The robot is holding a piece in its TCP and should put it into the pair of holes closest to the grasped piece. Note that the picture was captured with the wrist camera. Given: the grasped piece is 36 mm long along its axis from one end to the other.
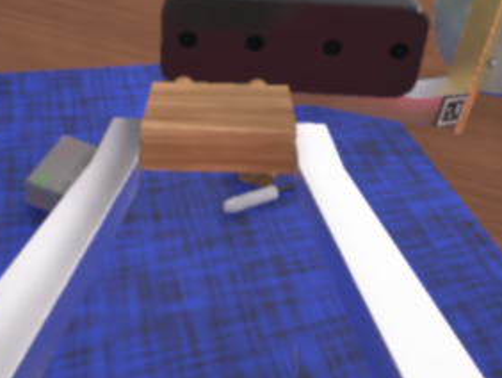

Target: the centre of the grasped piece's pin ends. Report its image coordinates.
(220, 87)
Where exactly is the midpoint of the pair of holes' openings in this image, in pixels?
(221, 41)
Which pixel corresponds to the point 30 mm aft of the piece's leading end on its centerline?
(218, 138)
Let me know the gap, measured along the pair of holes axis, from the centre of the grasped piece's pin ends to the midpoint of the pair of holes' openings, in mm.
20.3 mm
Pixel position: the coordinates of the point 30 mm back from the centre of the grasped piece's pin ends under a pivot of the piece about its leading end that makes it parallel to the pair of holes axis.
(218, 146)
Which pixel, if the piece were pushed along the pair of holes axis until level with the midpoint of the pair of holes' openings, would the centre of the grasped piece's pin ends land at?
(221, 56)
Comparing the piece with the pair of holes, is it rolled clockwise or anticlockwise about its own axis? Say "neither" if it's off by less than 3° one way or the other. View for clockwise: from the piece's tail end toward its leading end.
neither
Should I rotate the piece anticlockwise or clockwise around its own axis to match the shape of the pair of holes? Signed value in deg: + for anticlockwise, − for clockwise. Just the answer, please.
-1
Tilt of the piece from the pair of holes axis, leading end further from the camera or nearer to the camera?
further
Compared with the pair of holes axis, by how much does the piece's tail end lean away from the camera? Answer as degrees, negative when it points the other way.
-5
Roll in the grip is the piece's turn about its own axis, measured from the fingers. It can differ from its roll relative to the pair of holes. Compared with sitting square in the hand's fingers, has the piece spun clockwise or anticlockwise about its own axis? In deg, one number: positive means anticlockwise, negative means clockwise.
0
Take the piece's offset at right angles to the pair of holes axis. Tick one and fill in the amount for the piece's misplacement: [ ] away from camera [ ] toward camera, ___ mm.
Away from camera, 6.2 mm
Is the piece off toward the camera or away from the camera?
away from the camera
